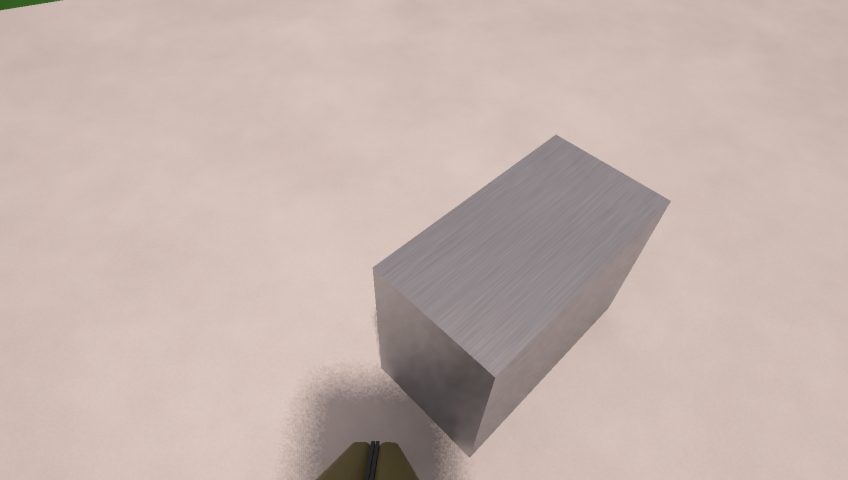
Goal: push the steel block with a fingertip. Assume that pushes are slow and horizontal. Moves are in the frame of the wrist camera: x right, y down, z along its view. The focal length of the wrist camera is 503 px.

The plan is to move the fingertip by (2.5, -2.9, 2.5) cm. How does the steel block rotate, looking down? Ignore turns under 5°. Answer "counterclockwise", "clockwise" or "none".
clockwise
